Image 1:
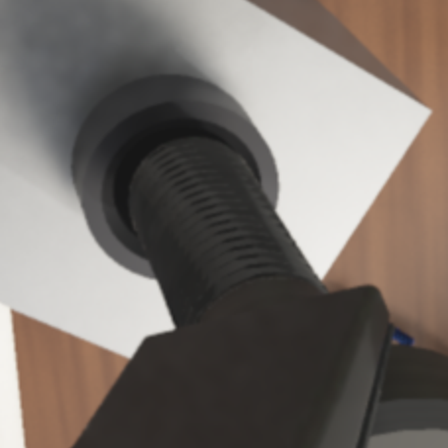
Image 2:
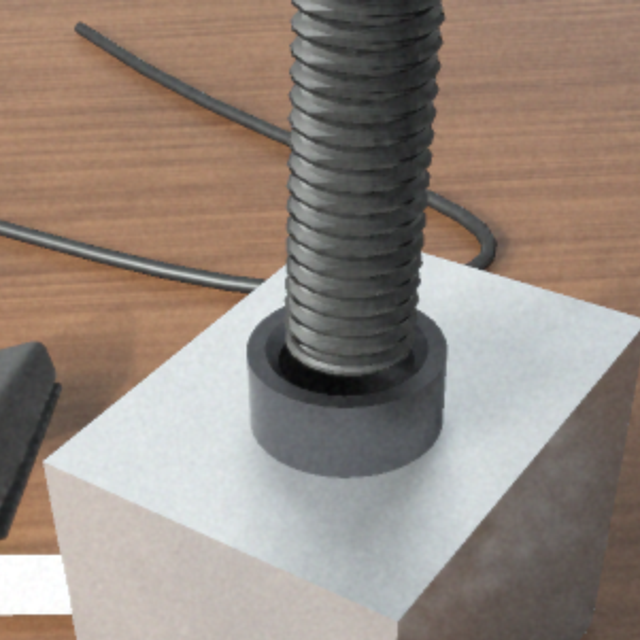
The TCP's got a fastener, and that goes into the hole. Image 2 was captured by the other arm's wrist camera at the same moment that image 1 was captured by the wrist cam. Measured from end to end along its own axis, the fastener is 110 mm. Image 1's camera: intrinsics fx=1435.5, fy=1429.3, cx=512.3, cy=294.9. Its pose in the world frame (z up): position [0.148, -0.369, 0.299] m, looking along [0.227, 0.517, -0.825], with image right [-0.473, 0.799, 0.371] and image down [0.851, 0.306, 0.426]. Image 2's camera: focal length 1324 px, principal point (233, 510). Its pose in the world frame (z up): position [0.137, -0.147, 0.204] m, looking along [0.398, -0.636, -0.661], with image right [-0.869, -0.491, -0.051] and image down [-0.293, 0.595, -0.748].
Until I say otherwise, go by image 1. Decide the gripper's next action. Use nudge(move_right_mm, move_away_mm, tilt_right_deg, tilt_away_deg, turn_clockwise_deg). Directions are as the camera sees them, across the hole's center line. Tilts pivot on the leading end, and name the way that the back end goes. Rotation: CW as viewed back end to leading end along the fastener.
nudge(-1.1, -0.1, 0, 3, 0)
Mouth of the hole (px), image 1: (183, 193)
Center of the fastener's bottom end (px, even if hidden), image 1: (191, 195)
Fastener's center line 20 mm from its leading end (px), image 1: (215, 240)
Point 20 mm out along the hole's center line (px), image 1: (208, 244)
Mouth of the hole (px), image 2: (346, 347)
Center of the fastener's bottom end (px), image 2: (348, 341)
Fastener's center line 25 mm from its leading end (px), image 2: (357, 190)
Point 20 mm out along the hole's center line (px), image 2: (347, 231)
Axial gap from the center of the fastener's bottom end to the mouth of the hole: 2 mm
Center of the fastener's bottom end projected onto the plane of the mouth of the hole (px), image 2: (348, 351)
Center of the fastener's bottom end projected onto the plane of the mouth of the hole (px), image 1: (189, 191)
